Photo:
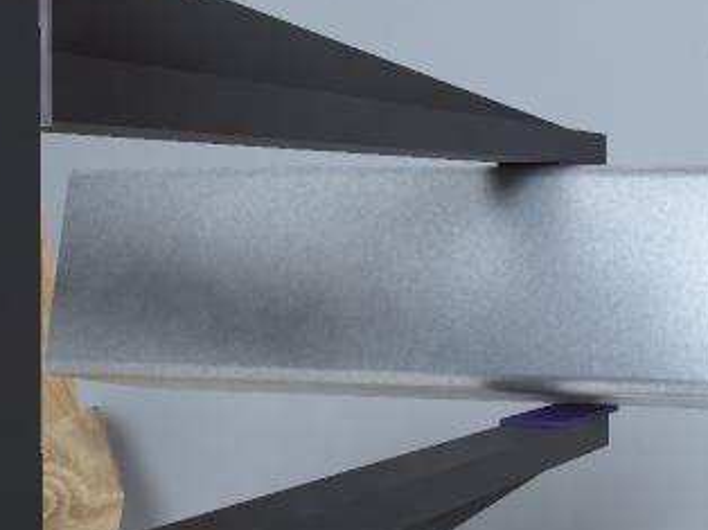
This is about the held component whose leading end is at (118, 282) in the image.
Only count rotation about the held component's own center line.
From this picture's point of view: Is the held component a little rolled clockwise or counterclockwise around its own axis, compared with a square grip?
clockwise
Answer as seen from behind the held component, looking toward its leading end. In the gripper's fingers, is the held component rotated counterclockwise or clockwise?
clockwise
